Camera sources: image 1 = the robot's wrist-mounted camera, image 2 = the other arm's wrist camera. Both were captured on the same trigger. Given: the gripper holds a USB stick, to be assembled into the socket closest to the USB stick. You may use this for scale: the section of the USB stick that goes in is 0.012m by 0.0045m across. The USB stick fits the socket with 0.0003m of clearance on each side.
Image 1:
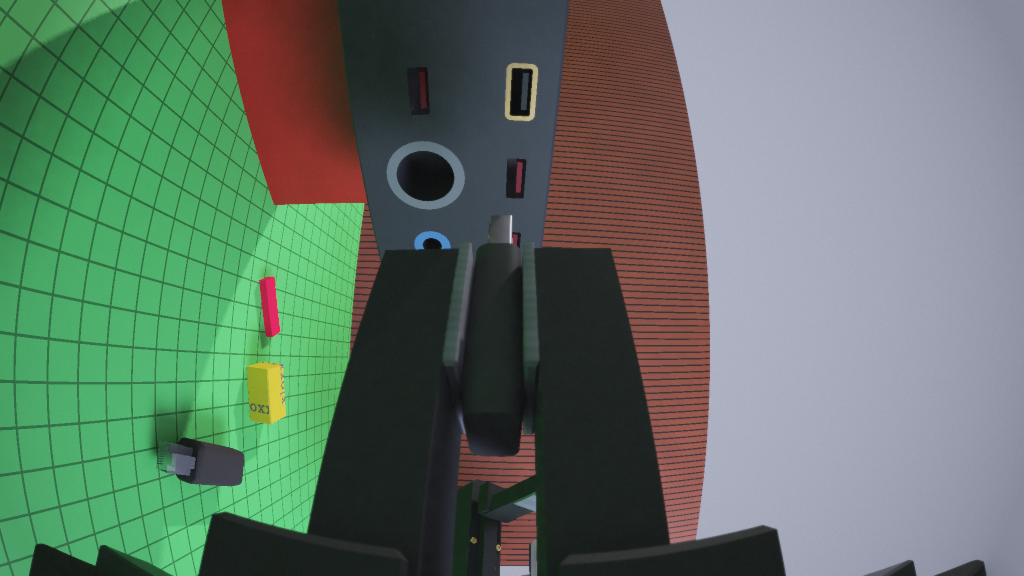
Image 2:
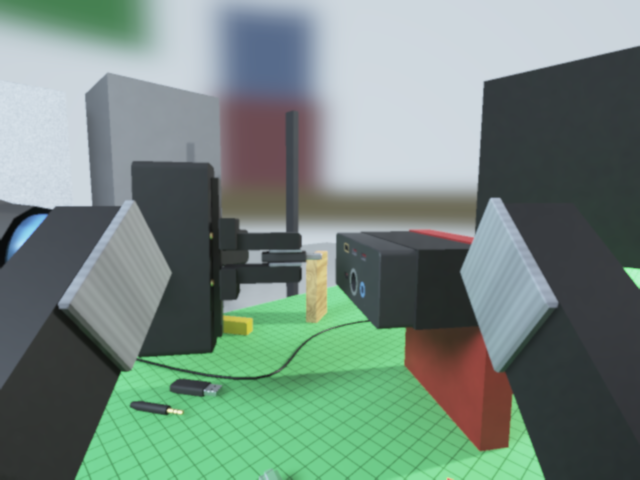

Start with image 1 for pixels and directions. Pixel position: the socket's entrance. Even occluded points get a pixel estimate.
(515, 179)
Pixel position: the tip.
(501, 238)
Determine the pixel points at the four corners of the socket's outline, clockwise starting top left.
(507, 158), (526, 159), (523, 198), (505, 198)
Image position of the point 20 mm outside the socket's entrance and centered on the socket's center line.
(515, 223)
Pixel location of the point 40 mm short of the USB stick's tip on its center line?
(494, 401)
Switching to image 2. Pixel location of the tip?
(321, 256)
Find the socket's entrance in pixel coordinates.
(354, 251)
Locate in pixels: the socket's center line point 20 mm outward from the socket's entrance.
(329, 252)
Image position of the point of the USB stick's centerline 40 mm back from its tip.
(269, 256)
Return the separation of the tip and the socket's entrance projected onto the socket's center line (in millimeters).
26.6 mm
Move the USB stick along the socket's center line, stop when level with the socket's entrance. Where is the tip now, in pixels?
(353, 255)
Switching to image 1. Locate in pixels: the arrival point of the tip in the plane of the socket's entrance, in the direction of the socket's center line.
(504, 175)
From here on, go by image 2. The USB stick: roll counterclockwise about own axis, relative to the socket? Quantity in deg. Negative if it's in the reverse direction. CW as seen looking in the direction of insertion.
3
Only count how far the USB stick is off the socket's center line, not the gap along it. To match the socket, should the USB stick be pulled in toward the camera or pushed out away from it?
Pulled in
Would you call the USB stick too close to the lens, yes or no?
No
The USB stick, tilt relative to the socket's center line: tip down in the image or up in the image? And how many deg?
0°
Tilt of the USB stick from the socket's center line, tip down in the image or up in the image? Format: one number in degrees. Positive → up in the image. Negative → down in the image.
0
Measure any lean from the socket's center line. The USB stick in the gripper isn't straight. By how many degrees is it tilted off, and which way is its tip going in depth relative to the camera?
4°, tip toward the camera
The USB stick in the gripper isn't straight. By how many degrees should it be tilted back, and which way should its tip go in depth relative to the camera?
4°, tip away from the camera
